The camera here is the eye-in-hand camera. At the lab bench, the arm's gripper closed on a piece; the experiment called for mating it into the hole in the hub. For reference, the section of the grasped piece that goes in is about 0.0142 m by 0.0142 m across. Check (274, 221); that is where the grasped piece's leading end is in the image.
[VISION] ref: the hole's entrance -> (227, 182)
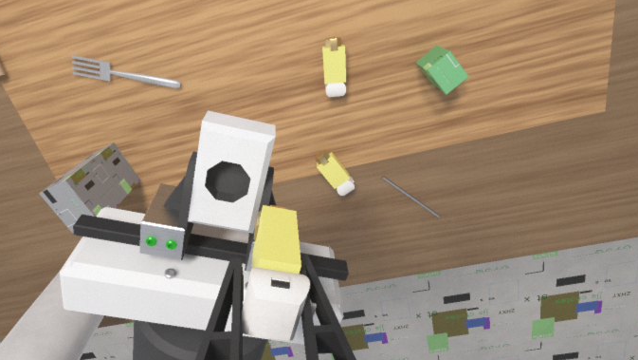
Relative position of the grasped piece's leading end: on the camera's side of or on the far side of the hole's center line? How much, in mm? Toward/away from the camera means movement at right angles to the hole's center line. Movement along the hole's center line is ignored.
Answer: 14.4 mm to the far side

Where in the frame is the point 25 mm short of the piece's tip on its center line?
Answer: (273, 259)

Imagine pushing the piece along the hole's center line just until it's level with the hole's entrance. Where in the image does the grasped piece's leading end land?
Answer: (274, 220)

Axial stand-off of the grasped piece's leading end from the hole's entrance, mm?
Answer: 0.4 mm
